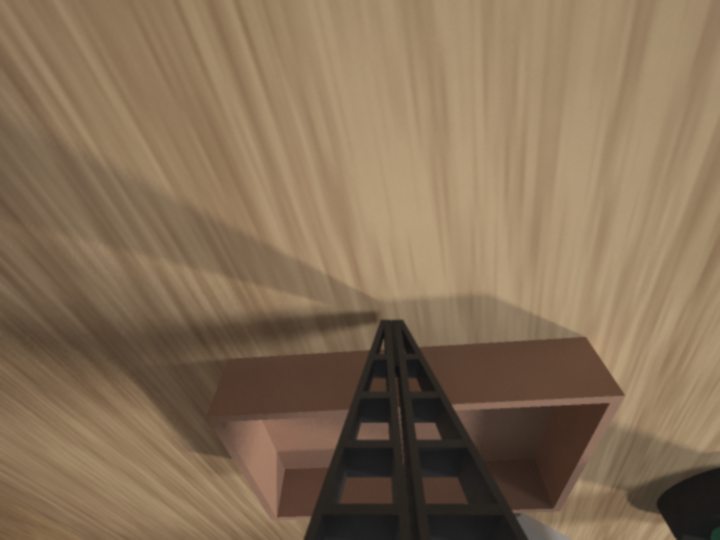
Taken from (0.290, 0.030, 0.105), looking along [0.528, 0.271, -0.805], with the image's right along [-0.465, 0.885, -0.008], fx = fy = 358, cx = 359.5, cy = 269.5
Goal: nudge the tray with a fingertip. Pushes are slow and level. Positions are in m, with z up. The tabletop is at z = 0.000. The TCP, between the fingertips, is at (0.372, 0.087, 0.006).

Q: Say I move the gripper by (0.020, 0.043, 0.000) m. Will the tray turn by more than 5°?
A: Yes.
